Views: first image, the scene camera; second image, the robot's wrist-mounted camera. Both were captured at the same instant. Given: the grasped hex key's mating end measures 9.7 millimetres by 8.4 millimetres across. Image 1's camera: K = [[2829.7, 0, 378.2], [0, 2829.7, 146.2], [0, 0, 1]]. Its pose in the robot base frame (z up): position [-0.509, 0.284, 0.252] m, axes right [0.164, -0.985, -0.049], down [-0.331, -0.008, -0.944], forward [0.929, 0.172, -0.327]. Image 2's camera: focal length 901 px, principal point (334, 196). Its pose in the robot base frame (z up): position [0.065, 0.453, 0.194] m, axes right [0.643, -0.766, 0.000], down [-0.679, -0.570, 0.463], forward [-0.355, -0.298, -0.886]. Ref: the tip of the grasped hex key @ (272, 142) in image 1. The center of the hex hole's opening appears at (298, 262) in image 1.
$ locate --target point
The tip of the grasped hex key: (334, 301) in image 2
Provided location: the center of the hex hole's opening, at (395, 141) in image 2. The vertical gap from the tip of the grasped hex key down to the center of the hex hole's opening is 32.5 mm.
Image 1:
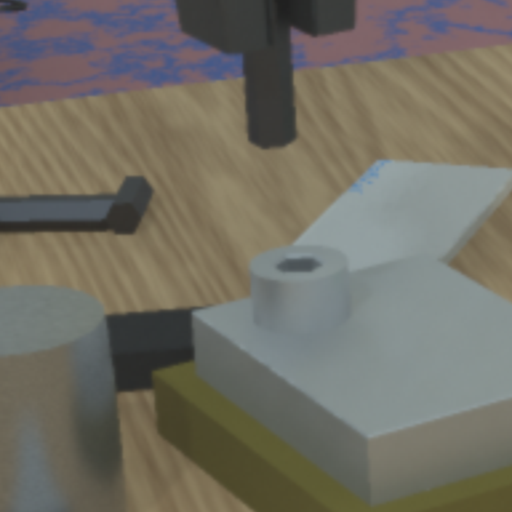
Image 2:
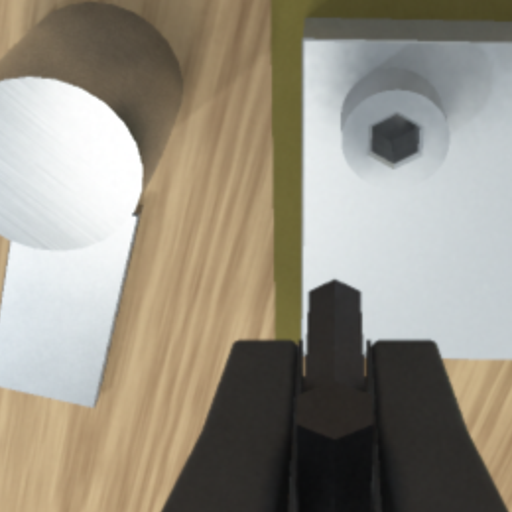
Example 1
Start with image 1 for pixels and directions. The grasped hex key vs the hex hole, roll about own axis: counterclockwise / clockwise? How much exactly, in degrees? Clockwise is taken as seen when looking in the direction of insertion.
Counterclockwise, 1 degree
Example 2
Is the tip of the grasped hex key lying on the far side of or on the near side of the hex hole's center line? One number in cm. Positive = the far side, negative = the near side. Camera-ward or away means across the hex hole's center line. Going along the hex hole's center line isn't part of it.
-1.77
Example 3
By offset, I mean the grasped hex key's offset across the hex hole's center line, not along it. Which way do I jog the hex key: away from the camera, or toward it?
away
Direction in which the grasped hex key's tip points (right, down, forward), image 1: [0.05, 0.94, 0.33]
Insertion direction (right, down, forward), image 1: [0.05, 0.94, 0.33]
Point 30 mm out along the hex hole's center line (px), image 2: (407, 218)
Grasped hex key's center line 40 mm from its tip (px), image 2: (334, 486)
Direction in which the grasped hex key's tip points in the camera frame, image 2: [0.00, -0.46, 0.89]
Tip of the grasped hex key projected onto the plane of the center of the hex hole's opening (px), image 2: (334, 207)
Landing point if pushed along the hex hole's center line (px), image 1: (282, 296)
